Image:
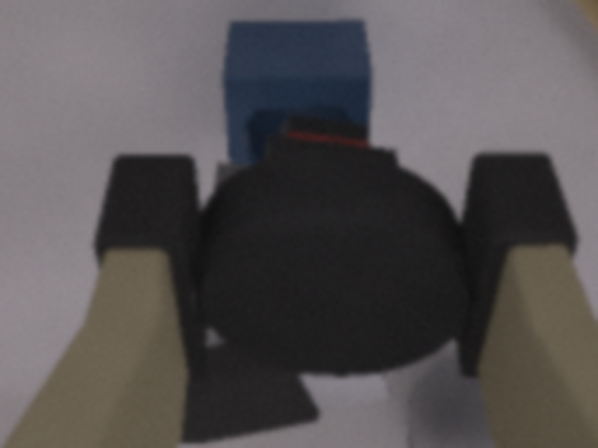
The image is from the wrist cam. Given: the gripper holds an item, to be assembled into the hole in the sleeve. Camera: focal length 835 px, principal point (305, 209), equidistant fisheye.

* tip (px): (324, 141)
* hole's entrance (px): (298, 138)
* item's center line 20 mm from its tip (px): (329, 216)
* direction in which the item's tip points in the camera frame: [-0.02, -0.57, 0.82]
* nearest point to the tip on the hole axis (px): (298, 140)
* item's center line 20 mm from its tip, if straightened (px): (329, 228)
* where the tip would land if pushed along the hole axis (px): (323, 139)
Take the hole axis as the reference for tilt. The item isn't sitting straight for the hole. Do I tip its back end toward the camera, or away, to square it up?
Away
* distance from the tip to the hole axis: 3.9 mm
